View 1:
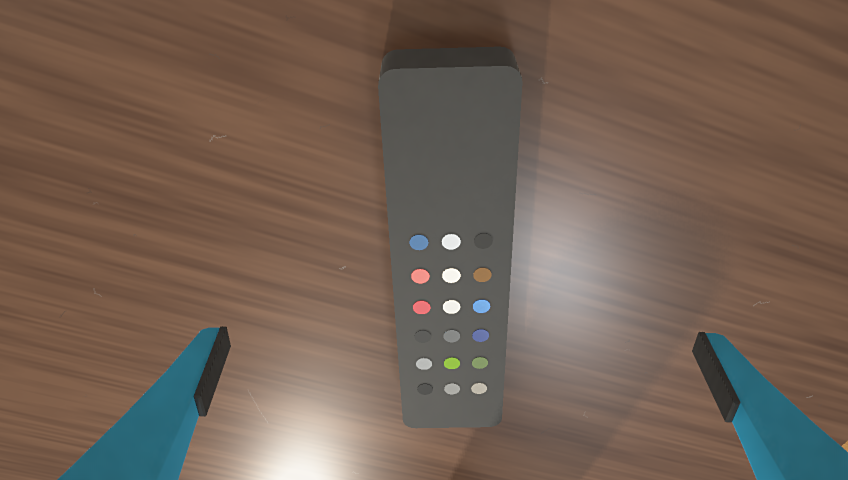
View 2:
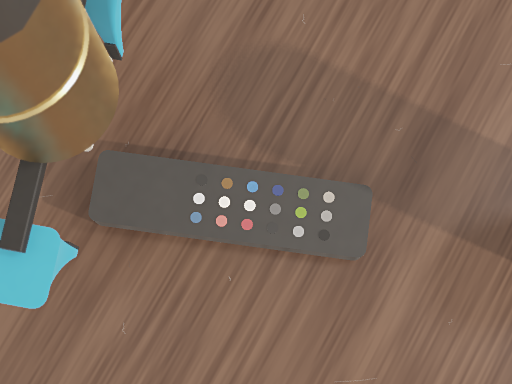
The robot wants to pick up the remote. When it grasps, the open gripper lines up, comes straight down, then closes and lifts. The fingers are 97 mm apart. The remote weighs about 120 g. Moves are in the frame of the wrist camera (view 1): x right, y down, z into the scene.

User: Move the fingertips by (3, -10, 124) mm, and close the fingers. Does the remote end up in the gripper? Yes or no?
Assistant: Yes

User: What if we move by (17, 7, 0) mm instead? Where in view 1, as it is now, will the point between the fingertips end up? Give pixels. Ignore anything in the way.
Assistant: (541, 371)

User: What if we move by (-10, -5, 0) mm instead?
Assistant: (415, 316)
